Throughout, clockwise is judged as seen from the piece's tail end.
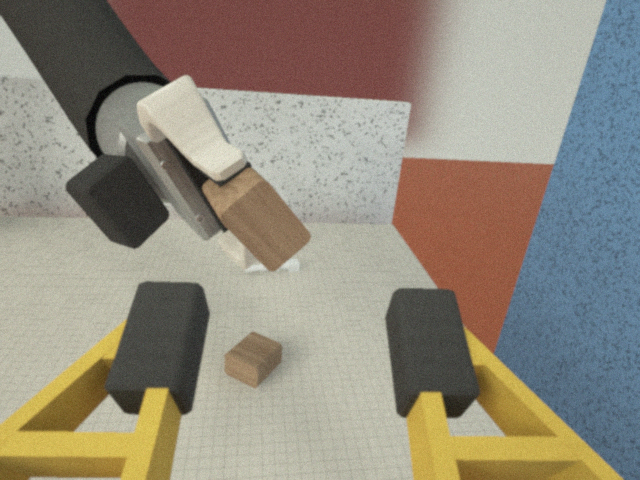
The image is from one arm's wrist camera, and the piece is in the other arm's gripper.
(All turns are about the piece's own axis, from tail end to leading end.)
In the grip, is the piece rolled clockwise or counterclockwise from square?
clockwise
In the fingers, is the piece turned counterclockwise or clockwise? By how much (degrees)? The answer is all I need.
clockwise, 11.2°
